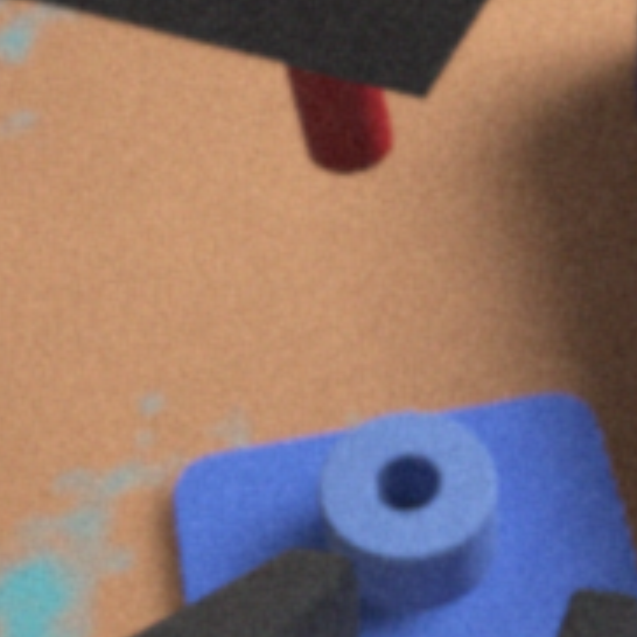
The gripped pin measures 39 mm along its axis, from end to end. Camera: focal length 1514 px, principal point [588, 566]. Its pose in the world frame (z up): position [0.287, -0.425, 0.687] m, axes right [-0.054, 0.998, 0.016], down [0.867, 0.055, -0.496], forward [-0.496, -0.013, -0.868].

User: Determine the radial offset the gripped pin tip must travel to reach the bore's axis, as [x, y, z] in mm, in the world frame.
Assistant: [-1.1, -0.2, 0.0]

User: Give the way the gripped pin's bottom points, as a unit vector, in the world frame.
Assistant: [0.00, 0.05, -1.00]

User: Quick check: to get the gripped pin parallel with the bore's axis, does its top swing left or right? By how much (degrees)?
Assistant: right, 3 deg
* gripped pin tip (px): [349, 142]
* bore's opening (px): [406, 482]
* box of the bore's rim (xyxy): [372, 454, 439, 510]
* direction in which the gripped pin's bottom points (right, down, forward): [0.03, 0.49, 0.87]
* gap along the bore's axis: 0.048 m
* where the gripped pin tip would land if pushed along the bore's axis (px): [406, 491]
